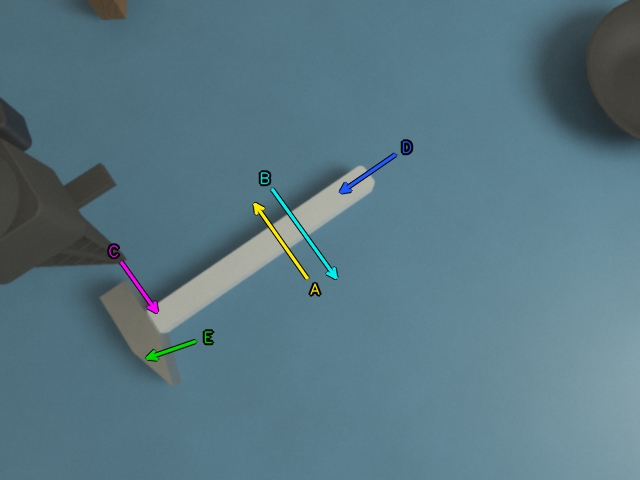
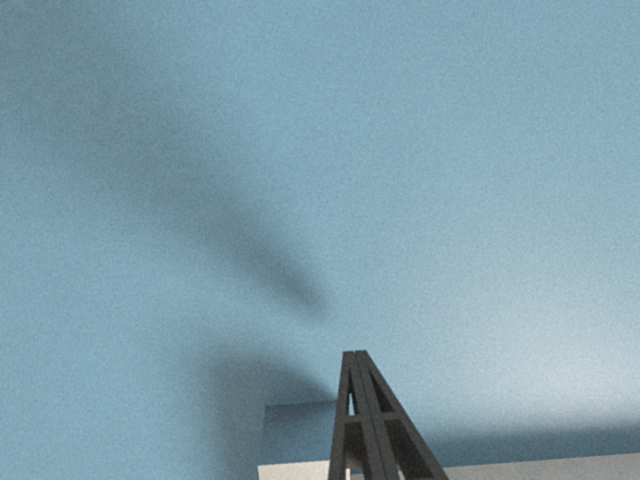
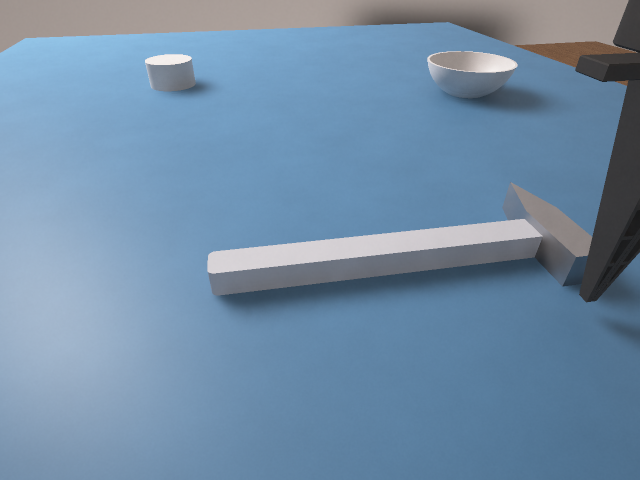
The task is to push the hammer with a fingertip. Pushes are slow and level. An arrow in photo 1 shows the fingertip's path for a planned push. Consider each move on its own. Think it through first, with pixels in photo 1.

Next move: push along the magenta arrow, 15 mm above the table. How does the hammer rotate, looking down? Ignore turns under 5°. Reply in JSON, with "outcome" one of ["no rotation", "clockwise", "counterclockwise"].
Center of mass: (158, 316)
Path: (121, 262) to (156, 311)
Looking along the push, its line passes 1 mm left of the center of mass.
That leaves almost no lever to turn it.
Answer: {"outcome": "no rotation"}

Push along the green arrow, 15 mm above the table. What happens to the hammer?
Center of mass: (158, 316)
Path: (194, 341) to (147, 357)
Looking along the push, its line passes 29 mm left of the center of mass.
Pushing on the left turns it clockwise.
Answer: It slides, and turns clockwise by about 20° (seen from above).
